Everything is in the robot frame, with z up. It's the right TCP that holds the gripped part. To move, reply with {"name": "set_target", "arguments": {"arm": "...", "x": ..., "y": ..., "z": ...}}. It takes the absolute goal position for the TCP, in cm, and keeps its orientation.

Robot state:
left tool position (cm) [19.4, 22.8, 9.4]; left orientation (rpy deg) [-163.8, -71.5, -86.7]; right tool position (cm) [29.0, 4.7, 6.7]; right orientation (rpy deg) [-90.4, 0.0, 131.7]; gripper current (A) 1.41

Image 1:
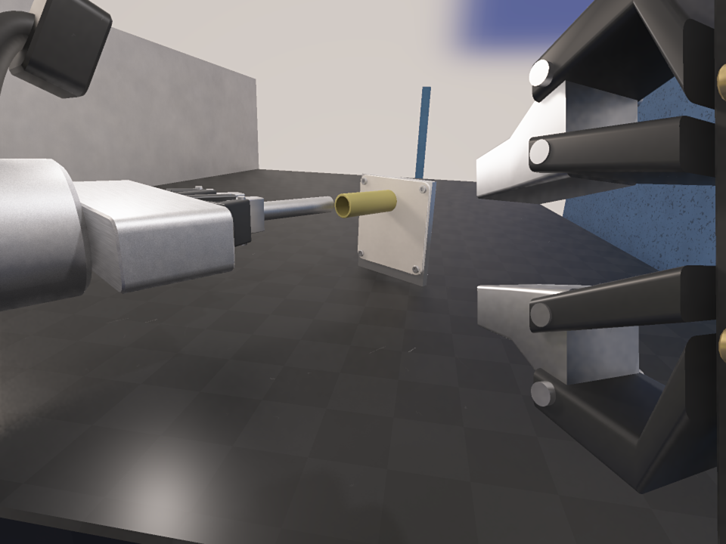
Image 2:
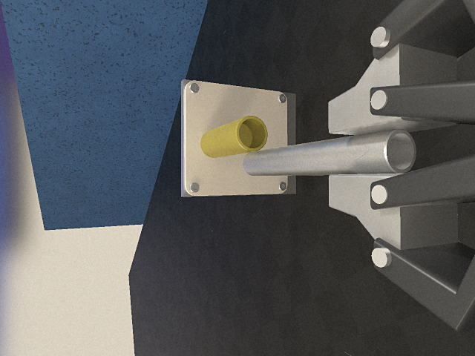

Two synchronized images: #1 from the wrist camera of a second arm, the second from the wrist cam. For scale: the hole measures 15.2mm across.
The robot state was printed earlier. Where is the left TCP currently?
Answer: [19.4, 22.8, 9.4]
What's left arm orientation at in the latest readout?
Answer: [-163.8, -71.5, -86.7]
